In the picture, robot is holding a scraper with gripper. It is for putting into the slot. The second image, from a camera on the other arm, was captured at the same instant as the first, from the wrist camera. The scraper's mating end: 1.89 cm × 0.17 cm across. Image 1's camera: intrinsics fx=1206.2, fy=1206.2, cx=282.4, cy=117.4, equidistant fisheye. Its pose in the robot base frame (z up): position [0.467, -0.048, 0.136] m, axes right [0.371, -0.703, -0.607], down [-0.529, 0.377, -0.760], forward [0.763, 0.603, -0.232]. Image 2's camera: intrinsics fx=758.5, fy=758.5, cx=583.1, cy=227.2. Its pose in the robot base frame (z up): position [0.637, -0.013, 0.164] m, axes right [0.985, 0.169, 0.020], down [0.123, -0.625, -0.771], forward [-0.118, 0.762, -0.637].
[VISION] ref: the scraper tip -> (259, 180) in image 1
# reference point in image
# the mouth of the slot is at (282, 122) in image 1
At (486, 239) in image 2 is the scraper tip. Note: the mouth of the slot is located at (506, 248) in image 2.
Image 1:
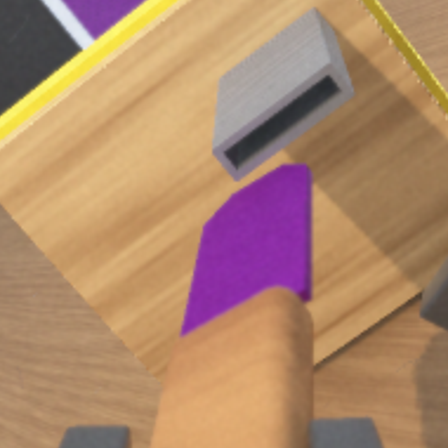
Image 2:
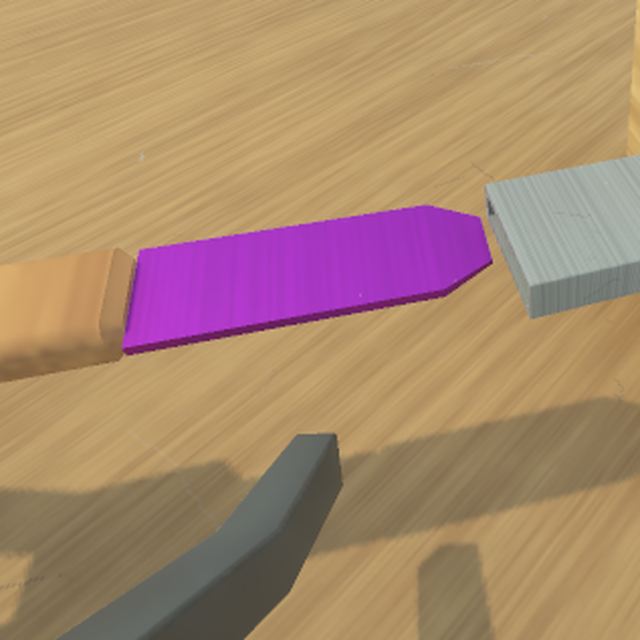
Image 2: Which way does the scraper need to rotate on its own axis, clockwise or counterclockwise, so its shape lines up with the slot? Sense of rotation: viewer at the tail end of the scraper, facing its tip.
counterclockwise

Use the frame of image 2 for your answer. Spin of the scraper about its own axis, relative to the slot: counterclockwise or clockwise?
clockwise

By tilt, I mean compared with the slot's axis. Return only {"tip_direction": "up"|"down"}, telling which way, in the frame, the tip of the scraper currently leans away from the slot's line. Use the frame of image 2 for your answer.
{"tip_direction": "down"}

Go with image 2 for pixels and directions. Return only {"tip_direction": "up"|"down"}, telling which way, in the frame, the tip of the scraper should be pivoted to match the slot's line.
{"tip_direction": "up"}

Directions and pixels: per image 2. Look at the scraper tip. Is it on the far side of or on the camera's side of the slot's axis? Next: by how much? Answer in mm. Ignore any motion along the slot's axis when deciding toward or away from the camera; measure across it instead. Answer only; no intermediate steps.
9.8 mm to the far side

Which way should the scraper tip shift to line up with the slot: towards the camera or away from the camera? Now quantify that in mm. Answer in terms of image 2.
9.8 mm towards

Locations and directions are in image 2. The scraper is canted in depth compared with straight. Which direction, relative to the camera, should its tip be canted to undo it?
Away from the camera

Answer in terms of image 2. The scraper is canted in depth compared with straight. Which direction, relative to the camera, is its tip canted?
Toward the camera
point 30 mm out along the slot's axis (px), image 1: (288, 184)
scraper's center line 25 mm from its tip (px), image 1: (252, 244)
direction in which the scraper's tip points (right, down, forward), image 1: [0.02, -0.31, 0.95]
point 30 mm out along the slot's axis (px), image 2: (291, 294)
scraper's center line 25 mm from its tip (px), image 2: (322, 267)
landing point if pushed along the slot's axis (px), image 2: (492, 238)
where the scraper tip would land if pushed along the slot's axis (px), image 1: (259, 178)
